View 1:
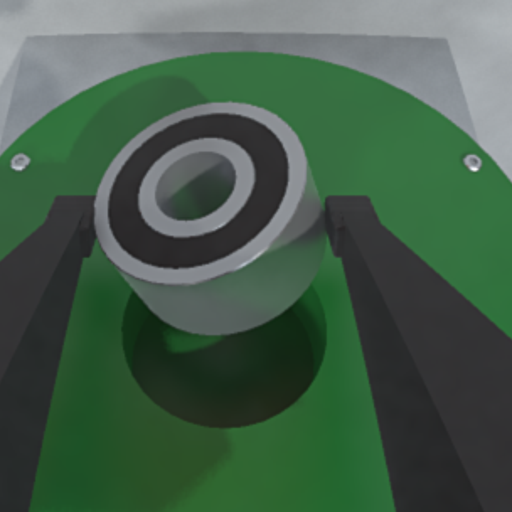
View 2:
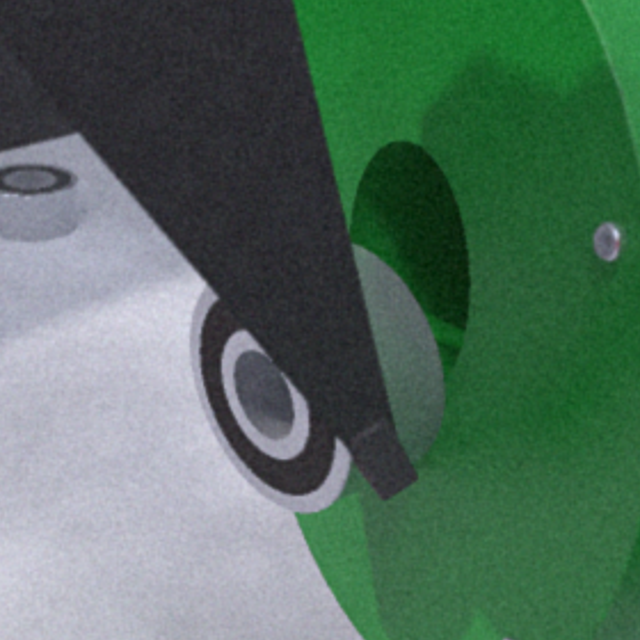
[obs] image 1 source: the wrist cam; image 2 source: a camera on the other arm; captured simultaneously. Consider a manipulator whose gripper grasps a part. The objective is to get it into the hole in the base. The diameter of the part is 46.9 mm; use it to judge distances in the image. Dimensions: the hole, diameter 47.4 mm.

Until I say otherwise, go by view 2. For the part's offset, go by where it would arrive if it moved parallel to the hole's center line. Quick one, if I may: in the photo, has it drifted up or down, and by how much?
Down, 15.6 mm
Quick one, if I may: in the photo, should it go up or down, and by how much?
Up, 15.6 mm
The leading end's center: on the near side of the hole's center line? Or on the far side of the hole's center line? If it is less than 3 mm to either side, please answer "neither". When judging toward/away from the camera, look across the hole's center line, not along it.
Far side
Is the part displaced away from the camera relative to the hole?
Yes
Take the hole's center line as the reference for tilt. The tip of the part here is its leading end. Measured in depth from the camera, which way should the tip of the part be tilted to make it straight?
Toward the camera
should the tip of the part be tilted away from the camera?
no
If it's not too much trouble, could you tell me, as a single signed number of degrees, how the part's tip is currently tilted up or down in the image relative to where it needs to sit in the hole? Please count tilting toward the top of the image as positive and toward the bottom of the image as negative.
+12°
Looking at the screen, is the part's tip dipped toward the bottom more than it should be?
No
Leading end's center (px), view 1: (227, 242)
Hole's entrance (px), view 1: (224, 328)
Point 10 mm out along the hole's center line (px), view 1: (225, 311)
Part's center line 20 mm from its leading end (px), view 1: (199, 192)
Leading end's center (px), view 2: (354, 356)
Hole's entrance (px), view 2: (403, 268)
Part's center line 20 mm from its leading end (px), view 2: (274, 390)
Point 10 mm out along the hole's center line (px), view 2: (354, 273)
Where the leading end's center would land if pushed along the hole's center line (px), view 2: (389, 351)
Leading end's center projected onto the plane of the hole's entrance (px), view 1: (226, 258)
